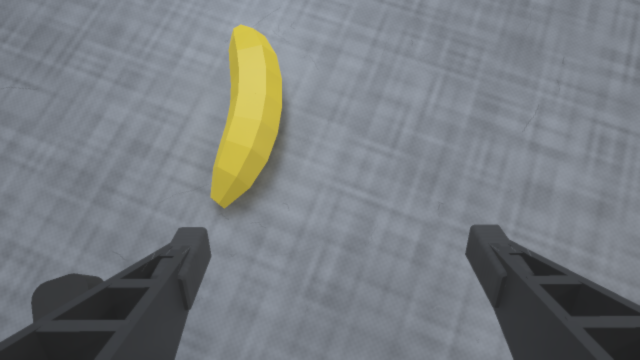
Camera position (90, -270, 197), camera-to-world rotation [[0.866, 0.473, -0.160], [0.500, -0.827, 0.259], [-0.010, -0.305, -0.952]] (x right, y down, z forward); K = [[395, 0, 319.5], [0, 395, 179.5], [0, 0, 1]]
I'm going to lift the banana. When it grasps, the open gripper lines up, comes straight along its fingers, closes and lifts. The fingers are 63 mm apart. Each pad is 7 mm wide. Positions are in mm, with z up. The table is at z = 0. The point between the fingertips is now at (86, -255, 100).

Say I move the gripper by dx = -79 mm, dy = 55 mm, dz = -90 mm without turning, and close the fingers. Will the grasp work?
Yes

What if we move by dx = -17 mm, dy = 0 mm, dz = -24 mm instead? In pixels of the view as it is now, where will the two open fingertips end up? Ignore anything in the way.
(185, 226) and (388, 224)

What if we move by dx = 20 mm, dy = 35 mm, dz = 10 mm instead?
(353, 148) and (621, 145)
